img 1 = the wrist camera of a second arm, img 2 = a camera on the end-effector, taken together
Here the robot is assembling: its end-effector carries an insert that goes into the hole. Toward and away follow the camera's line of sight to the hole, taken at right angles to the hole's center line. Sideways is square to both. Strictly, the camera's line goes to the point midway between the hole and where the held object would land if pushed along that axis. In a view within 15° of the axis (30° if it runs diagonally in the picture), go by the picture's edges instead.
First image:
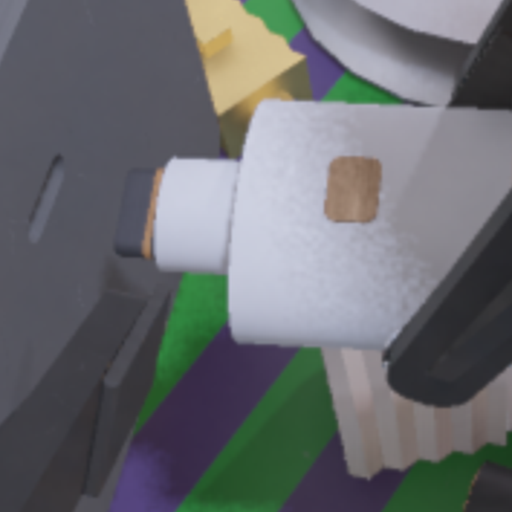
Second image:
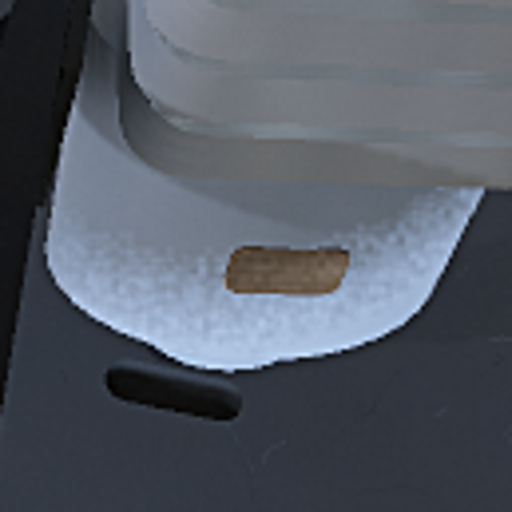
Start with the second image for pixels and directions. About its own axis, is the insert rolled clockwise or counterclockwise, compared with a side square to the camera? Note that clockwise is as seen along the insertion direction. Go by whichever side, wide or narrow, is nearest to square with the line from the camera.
counterclockwise
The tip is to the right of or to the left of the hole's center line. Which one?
right
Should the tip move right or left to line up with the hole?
left
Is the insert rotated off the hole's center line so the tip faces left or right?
right
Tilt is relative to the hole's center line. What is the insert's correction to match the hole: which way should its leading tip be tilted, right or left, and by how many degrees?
Left, 4 degrees
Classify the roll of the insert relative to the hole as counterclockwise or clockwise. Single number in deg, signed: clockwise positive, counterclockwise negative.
-10
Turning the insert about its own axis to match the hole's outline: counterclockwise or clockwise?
clockwise
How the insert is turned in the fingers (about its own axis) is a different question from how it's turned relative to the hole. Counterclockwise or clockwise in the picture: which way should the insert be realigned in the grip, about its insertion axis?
clockwise
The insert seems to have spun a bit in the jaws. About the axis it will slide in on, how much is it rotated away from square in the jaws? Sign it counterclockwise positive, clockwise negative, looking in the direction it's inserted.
10°
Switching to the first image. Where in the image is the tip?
[123, 212]
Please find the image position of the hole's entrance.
[46, 197]
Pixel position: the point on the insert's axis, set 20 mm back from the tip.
[276, 219]
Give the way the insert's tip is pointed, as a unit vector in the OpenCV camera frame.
[-1.00, -0.06, 0.08]
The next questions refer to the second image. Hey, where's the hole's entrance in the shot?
[174, 390]
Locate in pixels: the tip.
[213, 347]
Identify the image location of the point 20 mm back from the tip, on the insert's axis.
[250, 235]
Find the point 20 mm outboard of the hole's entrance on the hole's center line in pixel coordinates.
[220, 290]
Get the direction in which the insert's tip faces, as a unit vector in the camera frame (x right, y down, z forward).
[-0.15, 0.65, 0.74]
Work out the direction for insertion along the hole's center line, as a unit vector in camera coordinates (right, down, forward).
[-0.21, 0.64, 0.74]
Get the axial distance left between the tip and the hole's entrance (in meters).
0.0112
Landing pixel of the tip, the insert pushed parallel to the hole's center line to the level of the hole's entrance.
[187, 400]
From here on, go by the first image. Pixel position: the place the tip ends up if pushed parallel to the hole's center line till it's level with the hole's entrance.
[41, 203]
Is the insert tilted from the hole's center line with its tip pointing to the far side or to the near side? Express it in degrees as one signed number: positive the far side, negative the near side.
-2
